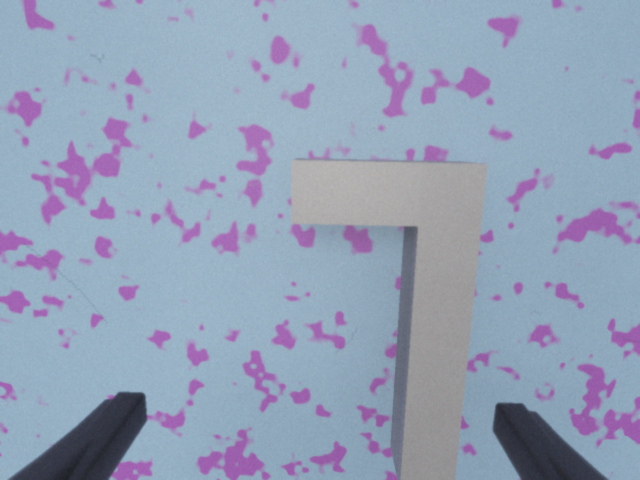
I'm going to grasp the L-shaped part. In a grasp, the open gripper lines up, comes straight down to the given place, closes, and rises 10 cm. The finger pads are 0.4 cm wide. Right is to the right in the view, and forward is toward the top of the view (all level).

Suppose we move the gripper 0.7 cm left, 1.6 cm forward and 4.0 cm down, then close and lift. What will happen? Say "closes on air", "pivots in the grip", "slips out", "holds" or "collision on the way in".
collision on the way in
